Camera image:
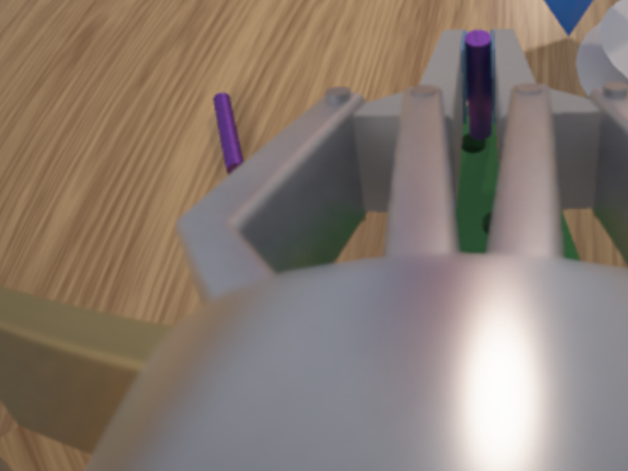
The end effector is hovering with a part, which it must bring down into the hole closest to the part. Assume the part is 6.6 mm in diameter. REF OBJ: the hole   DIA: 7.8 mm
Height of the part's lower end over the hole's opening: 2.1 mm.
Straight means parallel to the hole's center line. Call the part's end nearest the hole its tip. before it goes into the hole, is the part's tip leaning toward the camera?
yes
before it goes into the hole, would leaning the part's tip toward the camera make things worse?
yes
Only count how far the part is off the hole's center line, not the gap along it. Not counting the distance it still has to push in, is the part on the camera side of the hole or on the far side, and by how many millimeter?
On the far side, 2.5 mm.
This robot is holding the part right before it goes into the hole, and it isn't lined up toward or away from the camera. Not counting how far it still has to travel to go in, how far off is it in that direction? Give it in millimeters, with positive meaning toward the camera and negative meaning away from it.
-2.5 mm
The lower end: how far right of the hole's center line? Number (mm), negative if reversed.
2.2
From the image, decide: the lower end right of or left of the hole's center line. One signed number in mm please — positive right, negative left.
2.2
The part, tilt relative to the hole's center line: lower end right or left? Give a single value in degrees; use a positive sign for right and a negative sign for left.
0.7
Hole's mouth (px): (473, 142)
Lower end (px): (480, 131)
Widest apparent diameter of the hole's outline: 27 px
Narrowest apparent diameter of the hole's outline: 21 px
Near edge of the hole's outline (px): (473, 153)
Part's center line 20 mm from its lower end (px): (479, 81)
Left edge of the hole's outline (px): (459, 143)
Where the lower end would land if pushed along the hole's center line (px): (480, 136)
